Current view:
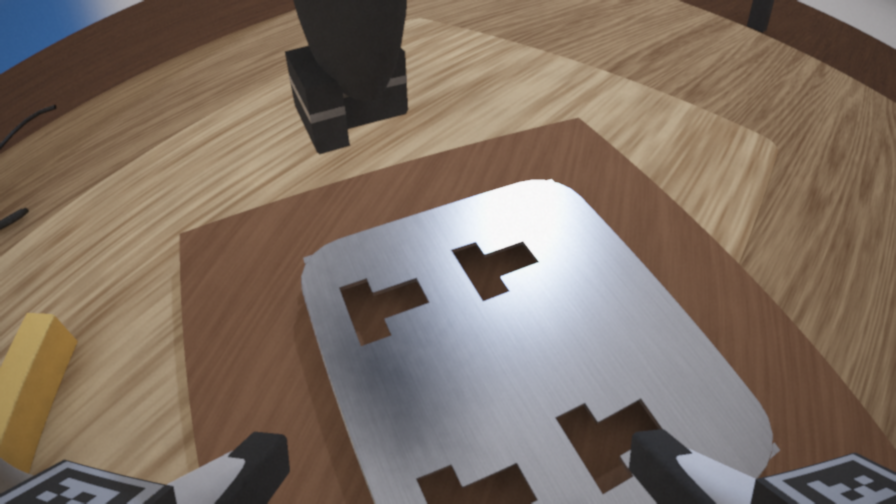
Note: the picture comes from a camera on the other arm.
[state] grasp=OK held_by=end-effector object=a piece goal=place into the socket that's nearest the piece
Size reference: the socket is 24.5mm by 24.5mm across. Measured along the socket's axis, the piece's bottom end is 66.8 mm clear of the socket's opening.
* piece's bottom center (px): (354, 118)
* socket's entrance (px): (386, 302)
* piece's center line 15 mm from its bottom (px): (346, 52)
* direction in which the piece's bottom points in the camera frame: [0.00, 0.70, 0.71]
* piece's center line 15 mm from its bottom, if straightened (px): (344, 53)
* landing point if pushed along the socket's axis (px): (389, 310)
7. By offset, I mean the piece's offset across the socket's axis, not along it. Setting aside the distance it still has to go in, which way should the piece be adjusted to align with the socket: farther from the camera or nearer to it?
Farther
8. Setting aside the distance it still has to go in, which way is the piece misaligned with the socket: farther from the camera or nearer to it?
Nearer
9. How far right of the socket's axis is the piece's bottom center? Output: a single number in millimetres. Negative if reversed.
0.4
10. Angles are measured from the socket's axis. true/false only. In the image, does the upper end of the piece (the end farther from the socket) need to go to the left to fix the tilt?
true
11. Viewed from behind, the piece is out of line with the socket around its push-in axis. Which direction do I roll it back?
Clockwise
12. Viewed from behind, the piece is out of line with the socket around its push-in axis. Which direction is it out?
Counterclockwise
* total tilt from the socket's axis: 2 degrees
